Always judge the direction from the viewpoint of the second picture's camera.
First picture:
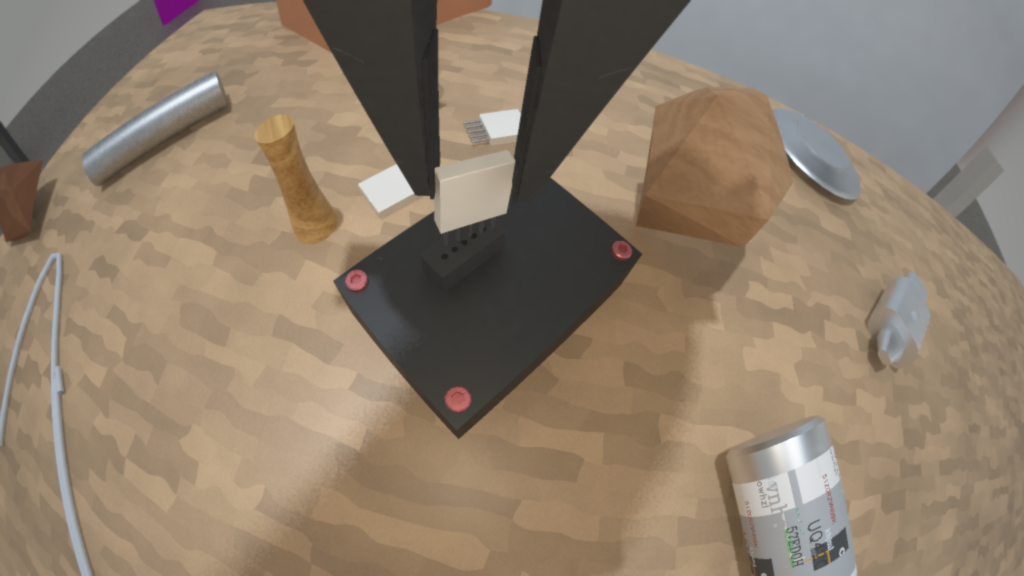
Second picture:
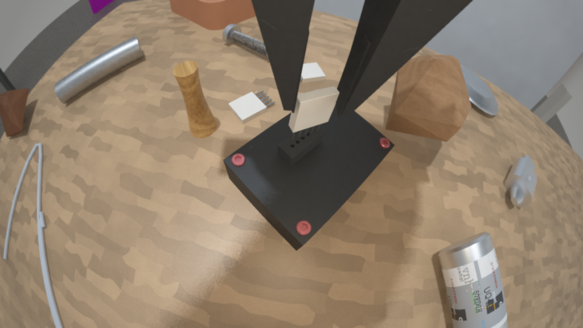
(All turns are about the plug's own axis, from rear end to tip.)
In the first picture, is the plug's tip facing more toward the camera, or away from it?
Away
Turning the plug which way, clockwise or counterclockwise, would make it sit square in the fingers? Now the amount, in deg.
Clockwise, 26°
